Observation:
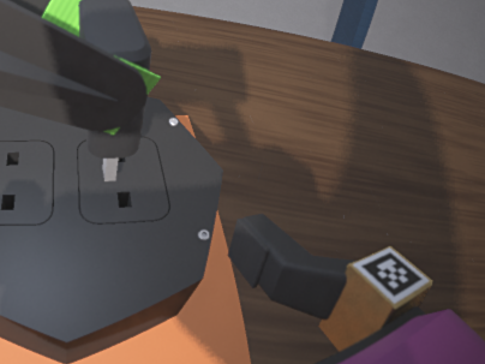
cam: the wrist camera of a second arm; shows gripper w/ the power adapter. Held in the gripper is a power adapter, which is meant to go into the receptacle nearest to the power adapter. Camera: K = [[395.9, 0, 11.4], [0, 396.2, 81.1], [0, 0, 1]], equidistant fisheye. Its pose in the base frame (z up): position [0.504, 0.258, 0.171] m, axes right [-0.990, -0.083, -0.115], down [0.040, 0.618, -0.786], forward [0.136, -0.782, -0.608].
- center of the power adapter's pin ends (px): (105, 152)
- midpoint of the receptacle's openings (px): (121, 176)
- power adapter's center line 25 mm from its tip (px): (108, 104)
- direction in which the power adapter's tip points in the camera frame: [0.12, 0.79, 0.61]
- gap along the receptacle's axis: 8.1 mm
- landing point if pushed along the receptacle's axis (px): (104, 166)
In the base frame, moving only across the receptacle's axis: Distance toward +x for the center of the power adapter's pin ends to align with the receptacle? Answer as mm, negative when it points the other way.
-6.4
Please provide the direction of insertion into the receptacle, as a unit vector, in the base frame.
[0.00, 0.00, -1.00]
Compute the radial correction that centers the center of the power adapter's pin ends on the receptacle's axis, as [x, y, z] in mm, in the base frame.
[-6.4, 5.7, 0.0]
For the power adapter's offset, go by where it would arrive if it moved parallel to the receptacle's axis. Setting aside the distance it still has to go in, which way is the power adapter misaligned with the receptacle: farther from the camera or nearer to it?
Farther
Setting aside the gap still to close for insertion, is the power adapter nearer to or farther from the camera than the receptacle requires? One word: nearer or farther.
farther
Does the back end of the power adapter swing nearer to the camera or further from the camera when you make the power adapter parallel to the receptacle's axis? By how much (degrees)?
0°
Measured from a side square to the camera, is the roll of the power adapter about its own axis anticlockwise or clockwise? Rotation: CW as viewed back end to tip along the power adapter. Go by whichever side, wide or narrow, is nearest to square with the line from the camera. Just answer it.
anticlockwise
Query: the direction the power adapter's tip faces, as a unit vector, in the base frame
[0.00, 0.00, -1.00]
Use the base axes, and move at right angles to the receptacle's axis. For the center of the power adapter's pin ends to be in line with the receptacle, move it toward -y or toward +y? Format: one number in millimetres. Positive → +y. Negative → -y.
5.7
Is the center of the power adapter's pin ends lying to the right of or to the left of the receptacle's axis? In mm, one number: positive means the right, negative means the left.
-7.3
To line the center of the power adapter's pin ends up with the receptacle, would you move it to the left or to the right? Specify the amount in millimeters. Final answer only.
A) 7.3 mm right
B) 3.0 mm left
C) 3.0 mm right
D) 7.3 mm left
A
